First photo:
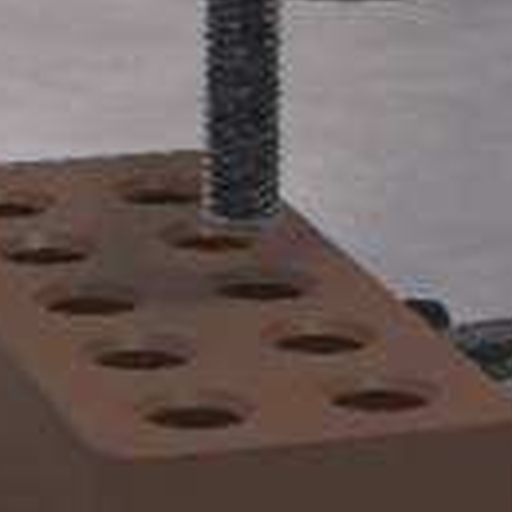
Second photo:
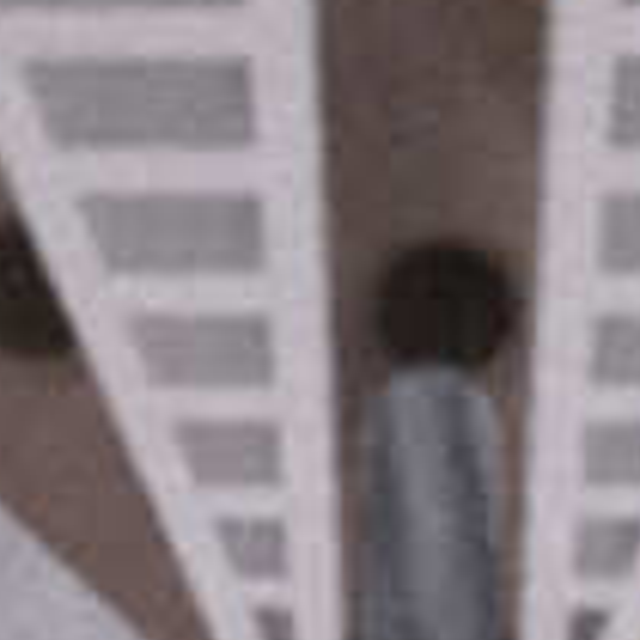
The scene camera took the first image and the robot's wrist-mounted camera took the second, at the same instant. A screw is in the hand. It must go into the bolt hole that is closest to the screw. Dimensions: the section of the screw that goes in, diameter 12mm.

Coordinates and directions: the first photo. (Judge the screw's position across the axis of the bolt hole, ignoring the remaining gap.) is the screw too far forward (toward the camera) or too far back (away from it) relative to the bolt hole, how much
too far forward, 4.4 mm
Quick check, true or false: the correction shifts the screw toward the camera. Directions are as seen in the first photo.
False
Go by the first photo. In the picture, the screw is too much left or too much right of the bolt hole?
Too much left
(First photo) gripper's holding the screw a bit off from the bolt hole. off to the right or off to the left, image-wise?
to the left
